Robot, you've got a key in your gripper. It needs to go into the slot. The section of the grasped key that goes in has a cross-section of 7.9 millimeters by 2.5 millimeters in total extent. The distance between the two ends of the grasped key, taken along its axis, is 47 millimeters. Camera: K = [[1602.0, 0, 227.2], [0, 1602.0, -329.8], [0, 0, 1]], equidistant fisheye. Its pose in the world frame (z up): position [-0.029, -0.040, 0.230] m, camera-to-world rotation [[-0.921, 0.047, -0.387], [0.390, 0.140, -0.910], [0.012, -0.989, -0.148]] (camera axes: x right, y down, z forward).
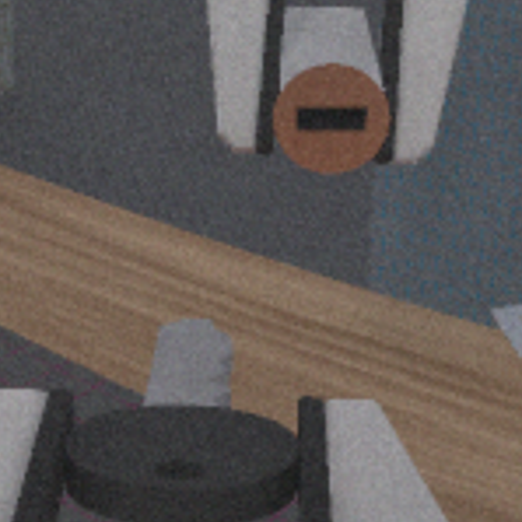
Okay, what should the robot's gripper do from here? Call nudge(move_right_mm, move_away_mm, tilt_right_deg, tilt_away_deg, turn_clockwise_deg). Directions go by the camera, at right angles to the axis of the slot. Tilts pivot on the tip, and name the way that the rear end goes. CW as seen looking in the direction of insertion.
nudge(14.7, -15.2, 0, 8, 0)
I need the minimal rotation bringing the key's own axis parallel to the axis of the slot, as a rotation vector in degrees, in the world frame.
[-7, 3, 0]
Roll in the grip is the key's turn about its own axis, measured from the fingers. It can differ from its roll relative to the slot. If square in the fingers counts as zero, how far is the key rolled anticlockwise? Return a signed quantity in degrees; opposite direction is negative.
0.0
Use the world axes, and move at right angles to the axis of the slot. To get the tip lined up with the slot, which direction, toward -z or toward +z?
+z
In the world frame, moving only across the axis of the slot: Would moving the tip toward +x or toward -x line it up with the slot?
-x
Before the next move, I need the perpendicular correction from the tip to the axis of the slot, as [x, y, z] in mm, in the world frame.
[-13.8, 4.3, 15.4]
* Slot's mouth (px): (331, 119)
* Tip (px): (199, 329)
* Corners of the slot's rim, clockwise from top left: (296, 106), (367, 107), (366, 131), (295, 130)
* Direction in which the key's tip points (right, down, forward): [0.02, 0.10, 0.99]
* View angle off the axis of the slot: 17.9°
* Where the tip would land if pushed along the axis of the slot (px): (208, 237)
